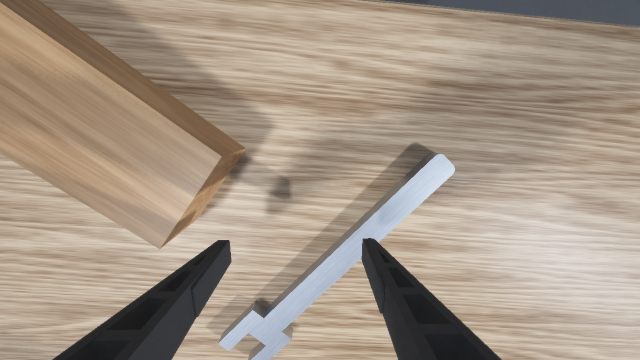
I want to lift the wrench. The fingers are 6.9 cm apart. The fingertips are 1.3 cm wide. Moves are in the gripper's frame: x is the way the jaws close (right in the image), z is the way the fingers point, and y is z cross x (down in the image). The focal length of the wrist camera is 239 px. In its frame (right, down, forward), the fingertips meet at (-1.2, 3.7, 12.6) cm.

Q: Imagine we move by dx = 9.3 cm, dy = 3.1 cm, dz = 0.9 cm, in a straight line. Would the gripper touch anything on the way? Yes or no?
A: No
